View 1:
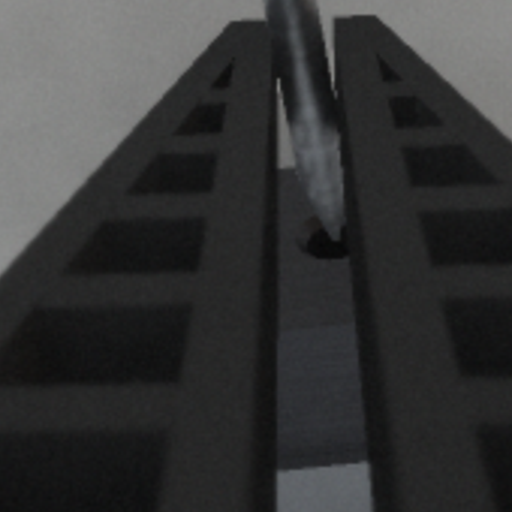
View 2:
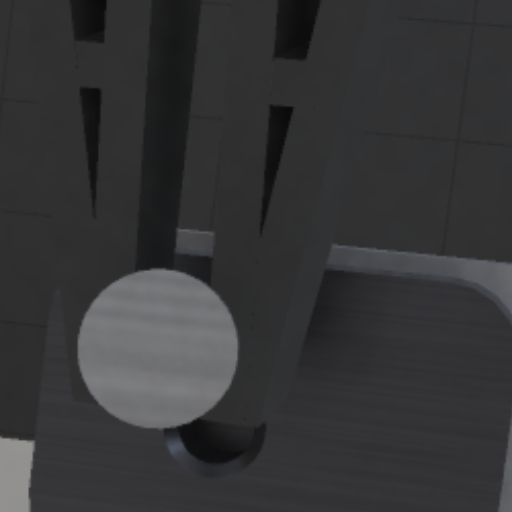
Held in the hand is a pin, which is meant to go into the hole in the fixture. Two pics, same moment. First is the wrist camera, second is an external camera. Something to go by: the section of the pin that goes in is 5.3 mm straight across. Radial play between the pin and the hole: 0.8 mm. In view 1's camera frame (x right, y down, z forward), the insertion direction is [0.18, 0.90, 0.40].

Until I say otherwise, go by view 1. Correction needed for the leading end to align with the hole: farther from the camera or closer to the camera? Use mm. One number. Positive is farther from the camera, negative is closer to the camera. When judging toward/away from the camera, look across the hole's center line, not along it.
10
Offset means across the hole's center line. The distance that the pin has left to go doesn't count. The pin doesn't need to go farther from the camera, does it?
Yes, it does.
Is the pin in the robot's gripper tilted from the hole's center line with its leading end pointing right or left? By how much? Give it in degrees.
Right, 0.9 degrees
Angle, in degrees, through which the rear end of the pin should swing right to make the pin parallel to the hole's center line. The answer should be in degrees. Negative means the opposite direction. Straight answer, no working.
0.9
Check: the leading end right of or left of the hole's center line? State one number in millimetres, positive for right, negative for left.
0
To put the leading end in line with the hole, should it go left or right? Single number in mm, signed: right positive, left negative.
0
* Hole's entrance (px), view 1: x=334, y=234
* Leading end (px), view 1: x=335, y=239
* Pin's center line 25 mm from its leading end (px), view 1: x=296, y=36
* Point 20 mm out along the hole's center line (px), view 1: x=309, y=86
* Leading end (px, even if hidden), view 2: x=212, y=326
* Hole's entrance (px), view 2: x=214, y=427
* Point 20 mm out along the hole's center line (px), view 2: x=185, y=446
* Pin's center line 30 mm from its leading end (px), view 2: x=171, y=343
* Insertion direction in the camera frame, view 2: [0.31, -0.09, 0.95]
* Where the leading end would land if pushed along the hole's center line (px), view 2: x=221, y=323
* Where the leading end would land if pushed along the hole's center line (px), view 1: x=343, y=287
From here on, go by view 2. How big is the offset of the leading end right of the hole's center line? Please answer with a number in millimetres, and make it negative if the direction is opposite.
0
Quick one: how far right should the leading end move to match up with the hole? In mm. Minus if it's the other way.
0
